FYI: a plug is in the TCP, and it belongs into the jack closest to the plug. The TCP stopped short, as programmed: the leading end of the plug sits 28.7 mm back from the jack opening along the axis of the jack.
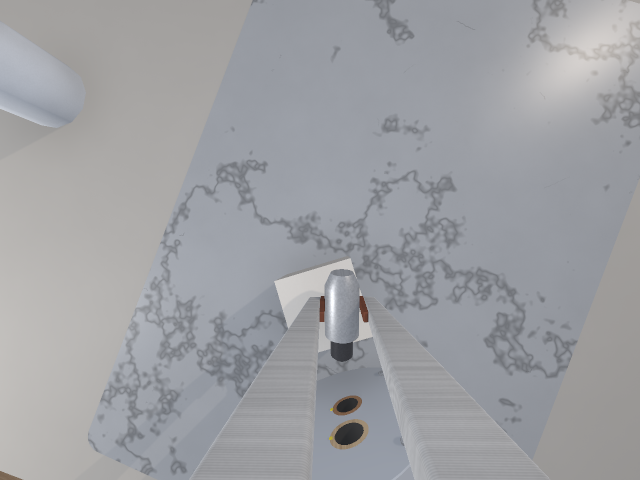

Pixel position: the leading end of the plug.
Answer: [341, 356]
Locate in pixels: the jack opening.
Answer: [347, 405]
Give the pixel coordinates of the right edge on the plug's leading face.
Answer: [349, 356]
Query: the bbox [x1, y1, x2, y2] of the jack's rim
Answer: [336, 398, 357, 412]
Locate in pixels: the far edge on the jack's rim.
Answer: [345, 399]
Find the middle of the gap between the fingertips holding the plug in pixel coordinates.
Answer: [341, 300]
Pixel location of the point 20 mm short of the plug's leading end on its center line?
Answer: [341, 323]
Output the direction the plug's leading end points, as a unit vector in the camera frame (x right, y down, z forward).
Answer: [0.01, 0.98, 0.19]
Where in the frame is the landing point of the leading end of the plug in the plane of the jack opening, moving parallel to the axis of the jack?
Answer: [358, 407]
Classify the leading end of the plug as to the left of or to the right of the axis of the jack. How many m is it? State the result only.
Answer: Right, 0.006 m
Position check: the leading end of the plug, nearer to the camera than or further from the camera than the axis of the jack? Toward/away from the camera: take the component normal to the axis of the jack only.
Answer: Nearer
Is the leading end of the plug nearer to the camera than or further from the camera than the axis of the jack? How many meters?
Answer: Nearer, 0.006 m
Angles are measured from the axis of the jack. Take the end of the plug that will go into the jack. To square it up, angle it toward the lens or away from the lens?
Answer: Toward the lens
